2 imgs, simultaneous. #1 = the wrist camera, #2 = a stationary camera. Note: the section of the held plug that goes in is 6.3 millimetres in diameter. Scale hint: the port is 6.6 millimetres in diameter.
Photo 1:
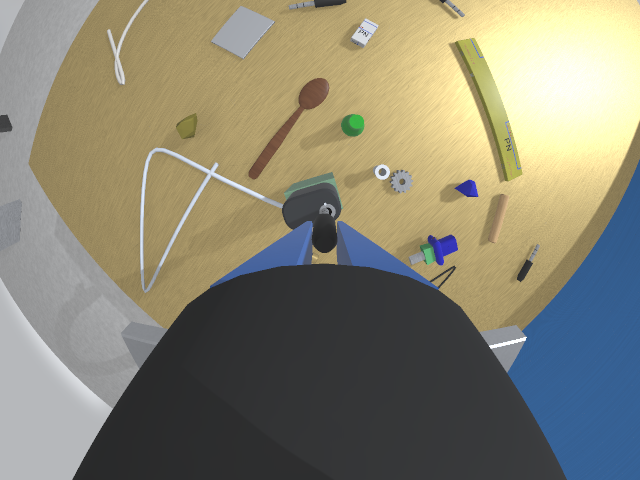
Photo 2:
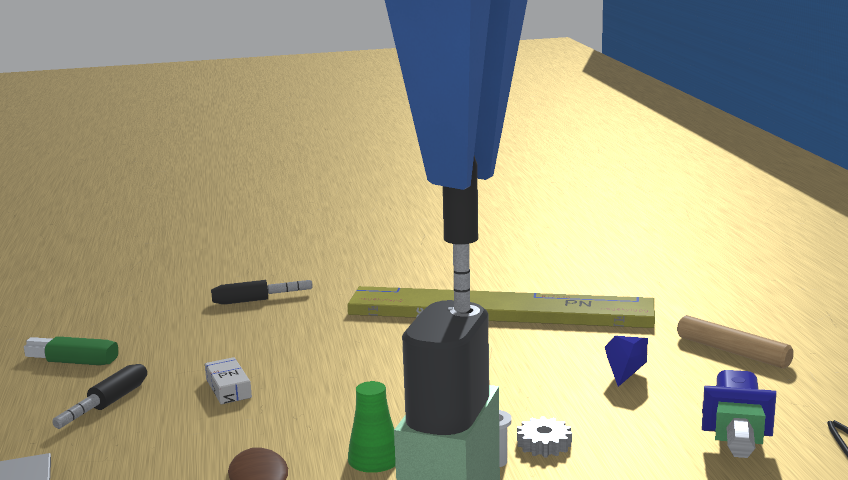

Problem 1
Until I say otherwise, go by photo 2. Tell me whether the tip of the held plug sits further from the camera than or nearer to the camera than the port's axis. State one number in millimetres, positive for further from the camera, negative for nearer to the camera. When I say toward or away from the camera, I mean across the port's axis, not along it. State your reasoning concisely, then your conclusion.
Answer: Photo 2: tip at (462, 310), port at (465, 310)
Photo 1: tip at (324, 211), port at (327, 211)
Let g be the gap along the axis, d the offset away from photo 2's camera, and s the offset to the right in photo 2
s ≈ -1.1 mm
In photo 2 it looks -0.1 mm out along the axis: 0.92 g + 0.39 d = -0.1
In photo 1 it looks -2.0 mm across the axis (right is positive): 0.84 d + 0.54 s = -2.0
Solving: g = 0.6 mm, d = -1.7 mm
So: -1.7

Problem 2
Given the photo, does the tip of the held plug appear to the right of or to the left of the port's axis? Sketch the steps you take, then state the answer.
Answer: Tip at (462, 310), port at (465, 310)
Gap along the axis ≈ 0.6 mm
Pushed straight in, it lands at (462, 312)
Its miss has a component of 2.8 px to the left
Scale that way ≈ 2.55 px/mm
Offset = 2.8 / 2.55 = 1.1 mm
So: left

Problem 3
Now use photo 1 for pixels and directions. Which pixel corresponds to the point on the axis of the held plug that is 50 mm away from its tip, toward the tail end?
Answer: (324, 234)

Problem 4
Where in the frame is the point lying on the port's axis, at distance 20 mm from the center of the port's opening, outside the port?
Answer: (327, 218)

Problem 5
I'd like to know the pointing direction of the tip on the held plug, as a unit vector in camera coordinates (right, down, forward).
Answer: [0.02, -0.35, 0.94]

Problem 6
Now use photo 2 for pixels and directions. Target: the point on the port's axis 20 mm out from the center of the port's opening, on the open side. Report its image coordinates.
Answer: (464, 262)

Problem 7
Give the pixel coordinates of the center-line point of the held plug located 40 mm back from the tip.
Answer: (460, 213)

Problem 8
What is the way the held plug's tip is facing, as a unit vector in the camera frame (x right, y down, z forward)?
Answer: [0.03, 0.94, 0.33]

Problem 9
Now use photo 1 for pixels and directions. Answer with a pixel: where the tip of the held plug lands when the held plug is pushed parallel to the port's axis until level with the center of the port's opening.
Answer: (324, 211)

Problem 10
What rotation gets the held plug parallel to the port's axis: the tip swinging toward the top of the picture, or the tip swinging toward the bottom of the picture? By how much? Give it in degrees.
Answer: 0°

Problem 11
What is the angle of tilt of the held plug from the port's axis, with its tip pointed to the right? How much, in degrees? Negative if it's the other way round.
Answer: 0
